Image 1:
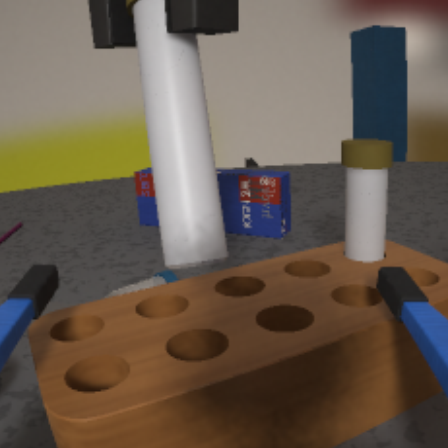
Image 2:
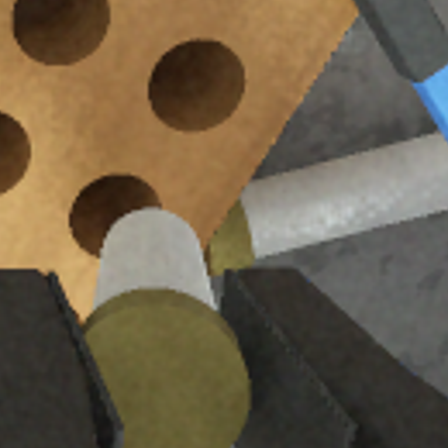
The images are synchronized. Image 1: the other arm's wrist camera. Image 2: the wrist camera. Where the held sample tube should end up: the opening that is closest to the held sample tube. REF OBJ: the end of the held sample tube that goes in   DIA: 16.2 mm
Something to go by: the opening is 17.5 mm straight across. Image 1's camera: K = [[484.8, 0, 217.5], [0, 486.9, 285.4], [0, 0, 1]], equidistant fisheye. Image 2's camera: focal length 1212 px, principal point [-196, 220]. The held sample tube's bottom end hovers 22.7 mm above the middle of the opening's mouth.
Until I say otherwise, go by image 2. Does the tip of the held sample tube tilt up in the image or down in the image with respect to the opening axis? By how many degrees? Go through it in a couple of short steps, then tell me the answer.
Tip at [150, 254]
50 mm back along its center line: [153, 325]
If it were straight, that would be at [244, 398]
The difference has a component of 64.1 px up in the image
At about 6.81 px/mm, that's 64.1 / 6.81 = 9.4 mm
Its tail end leans asin(9.4 / 50) = 11° that way, so its tip points down in the image
So: Down, 11 deg
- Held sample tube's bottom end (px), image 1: [197, 264]
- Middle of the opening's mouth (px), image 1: [197, 344]
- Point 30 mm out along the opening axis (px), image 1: [187, 238]
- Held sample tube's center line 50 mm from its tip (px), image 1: [171, 75]
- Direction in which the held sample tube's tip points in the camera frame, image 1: [0.14, 0.99, 0.10]
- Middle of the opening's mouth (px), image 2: [115, 217]
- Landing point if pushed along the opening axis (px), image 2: [121, 208]
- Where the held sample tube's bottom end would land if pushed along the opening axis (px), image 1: [203, 342]
